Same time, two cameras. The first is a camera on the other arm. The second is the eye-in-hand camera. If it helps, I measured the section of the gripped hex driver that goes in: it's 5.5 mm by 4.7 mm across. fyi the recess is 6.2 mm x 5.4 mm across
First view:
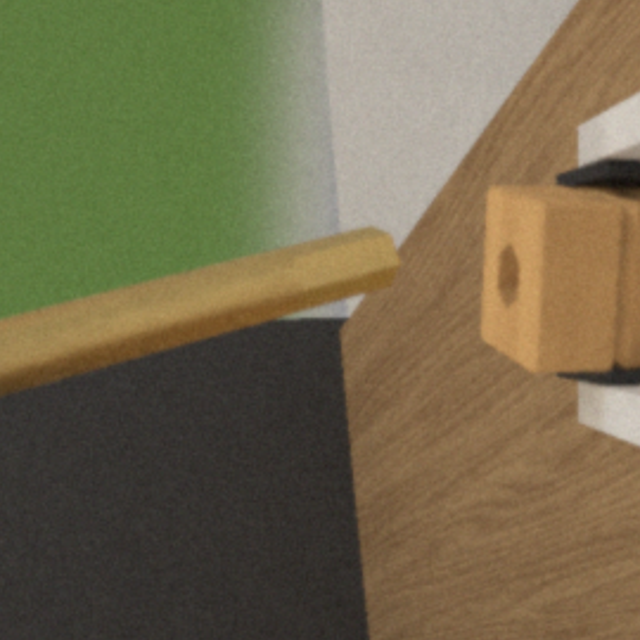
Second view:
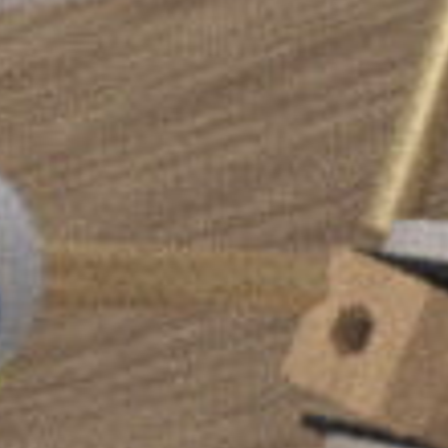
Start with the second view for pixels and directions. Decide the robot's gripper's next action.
Tilt the gripped hex driver's back end 9 deg toward the top of the picture and 20 deg away from the viewer, pivoting on its tip. Roll it 21 deg clockwise, as seen from its back end. Shift the gripped hex driver 2.4 mm toward the bottom of the picture and 2.5 mm away from the viewer. Then guide it straight in.
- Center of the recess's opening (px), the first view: x=508, y=276
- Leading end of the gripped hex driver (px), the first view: x=384, y=255
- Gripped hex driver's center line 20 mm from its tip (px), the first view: x=174, y=310
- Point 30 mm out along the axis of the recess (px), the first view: x=172, y=280
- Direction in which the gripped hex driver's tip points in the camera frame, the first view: [0.78, -0.23, 0.58]
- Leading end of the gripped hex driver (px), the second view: x=309, y=283
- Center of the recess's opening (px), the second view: x=351, y=330
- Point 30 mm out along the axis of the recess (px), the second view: x=172, y=245
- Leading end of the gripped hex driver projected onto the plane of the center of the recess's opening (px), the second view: x=378, y=317
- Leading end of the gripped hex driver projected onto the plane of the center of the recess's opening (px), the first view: x=519, y=254
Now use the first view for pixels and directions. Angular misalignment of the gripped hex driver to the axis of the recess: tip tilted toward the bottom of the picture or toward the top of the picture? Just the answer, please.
Up
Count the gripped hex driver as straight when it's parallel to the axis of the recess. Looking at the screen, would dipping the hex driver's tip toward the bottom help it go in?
Yes
